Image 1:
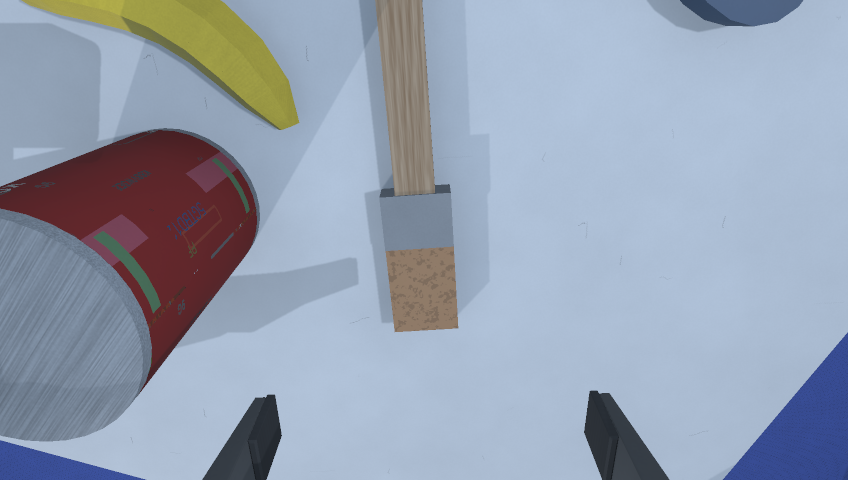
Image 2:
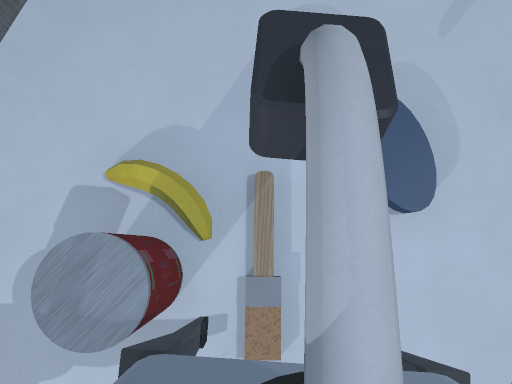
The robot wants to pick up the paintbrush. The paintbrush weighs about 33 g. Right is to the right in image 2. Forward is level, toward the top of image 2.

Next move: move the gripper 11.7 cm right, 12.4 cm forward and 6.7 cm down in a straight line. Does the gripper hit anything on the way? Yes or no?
No
